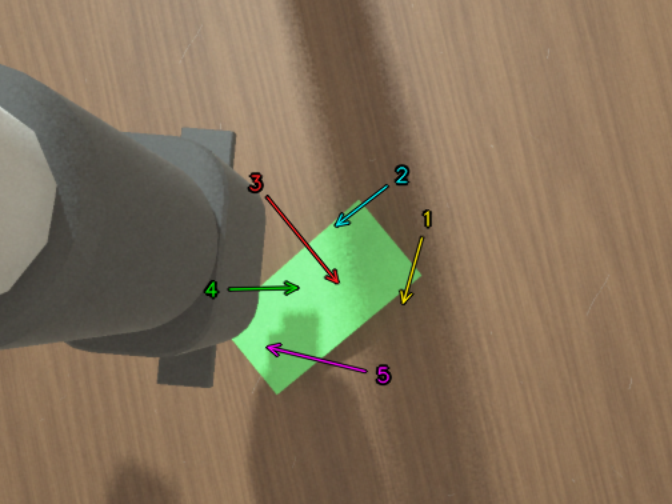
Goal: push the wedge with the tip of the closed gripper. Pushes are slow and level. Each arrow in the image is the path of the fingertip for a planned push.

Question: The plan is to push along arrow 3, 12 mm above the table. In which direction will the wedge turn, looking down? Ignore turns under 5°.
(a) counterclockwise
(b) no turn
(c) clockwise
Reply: b
